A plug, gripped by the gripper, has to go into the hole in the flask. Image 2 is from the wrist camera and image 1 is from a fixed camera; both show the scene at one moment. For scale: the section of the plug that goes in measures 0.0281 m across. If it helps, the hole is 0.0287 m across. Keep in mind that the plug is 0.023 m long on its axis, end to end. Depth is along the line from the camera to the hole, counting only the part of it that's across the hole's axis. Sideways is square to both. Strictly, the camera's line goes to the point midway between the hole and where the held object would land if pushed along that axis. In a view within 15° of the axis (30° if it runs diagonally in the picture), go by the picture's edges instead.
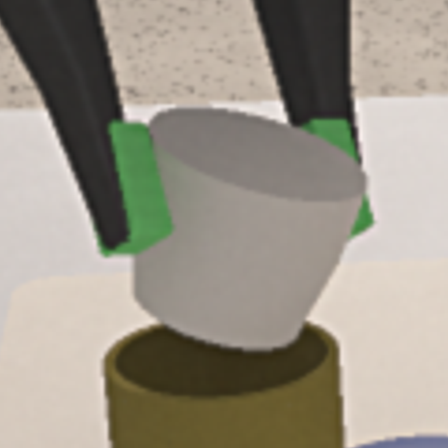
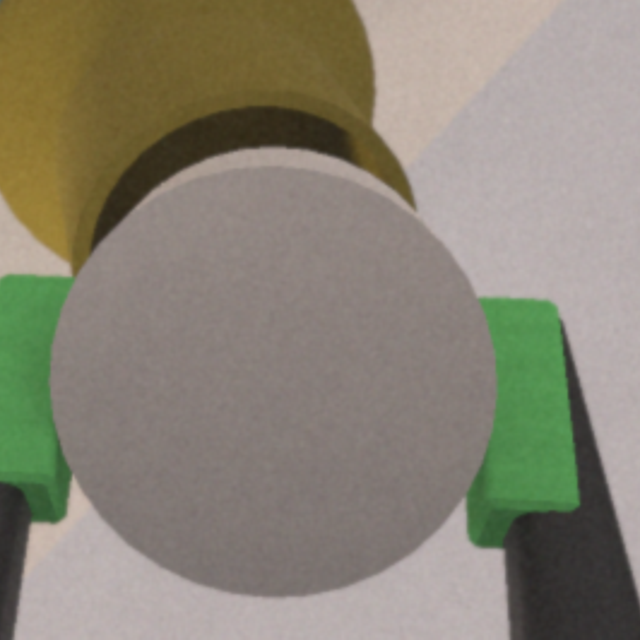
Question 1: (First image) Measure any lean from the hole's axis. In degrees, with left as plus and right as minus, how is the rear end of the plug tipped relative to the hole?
-18°
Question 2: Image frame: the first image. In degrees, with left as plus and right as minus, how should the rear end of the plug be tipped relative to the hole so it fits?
+18°
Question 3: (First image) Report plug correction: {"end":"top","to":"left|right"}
{"end":"top","to":"left"}
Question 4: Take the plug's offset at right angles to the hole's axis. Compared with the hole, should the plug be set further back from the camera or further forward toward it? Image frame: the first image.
Further back
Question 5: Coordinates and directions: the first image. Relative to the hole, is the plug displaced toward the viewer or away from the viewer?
Toward the viewer
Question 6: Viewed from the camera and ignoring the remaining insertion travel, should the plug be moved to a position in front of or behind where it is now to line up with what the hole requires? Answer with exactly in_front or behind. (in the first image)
behind
